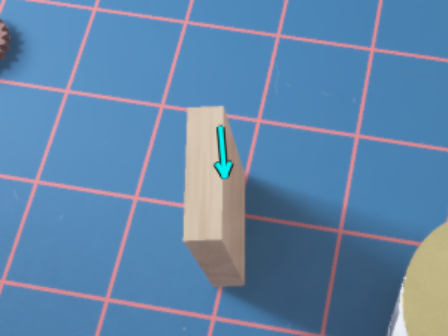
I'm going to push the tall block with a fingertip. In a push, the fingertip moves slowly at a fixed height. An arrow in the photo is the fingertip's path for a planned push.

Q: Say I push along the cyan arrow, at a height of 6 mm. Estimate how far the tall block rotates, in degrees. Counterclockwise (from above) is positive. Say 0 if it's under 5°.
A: 0
